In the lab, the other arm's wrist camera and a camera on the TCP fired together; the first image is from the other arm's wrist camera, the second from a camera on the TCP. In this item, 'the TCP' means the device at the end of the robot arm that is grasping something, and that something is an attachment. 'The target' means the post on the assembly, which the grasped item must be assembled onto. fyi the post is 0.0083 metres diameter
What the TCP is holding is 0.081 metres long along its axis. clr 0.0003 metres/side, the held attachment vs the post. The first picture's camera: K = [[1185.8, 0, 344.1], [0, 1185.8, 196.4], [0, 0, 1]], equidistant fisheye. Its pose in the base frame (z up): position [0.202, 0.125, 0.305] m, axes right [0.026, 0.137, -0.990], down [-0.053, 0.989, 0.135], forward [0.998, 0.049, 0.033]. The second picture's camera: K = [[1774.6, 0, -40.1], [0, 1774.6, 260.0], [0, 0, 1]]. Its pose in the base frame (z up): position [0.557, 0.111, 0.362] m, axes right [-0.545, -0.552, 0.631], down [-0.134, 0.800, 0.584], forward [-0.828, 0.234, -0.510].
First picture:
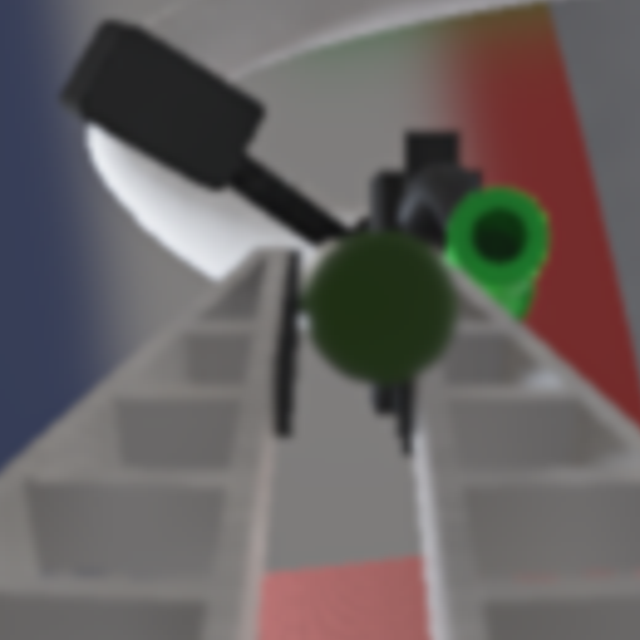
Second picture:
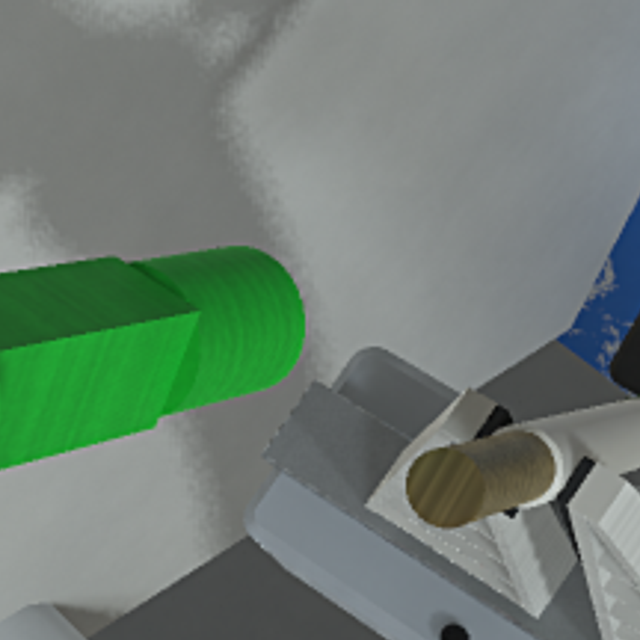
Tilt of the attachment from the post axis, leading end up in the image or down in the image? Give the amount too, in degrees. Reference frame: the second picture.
5° up

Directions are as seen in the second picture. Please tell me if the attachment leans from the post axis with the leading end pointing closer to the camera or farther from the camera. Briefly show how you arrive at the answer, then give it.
If it were straight, the attachment would be seen about 24° from end-on
It's seen about 35° from end-on
Its rear end leans 35 - 24 = 11° farther from the camera, so its leading end points closer to the camera
So: closer

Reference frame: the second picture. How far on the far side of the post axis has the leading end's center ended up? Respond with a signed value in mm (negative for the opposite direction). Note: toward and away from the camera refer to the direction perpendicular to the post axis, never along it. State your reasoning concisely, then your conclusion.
Leading end at (243, 318), post at (444, 488)
Gap along the axis ≈ 6.4 mm
Pushed straight on, it lands at (267, 317)
Its miss has a component of 148.1 px farther from the camera
Scale that way ≈ 8.99 px/mm
Offset = 148.1 / 8.99 = 16.5 mm
So: 16.5
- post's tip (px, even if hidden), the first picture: (334, 275)
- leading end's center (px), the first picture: (499, 236)
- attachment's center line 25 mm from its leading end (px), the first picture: (490, 264)
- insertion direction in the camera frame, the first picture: [0.04, -0.04, -1.00]
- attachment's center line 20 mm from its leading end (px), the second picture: (128, 342)
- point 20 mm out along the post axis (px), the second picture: (378, 507)
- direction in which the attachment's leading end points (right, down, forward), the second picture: [0.68, -0.10, 0.72]
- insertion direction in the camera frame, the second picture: [0.54, 0.02, 0.84]
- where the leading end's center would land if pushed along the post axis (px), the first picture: (506, 235)

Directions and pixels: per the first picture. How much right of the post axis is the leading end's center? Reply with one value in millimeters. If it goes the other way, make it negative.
25.6

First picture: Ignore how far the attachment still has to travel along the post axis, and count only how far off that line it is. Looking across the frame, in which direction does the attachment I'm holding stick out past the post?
To the right.
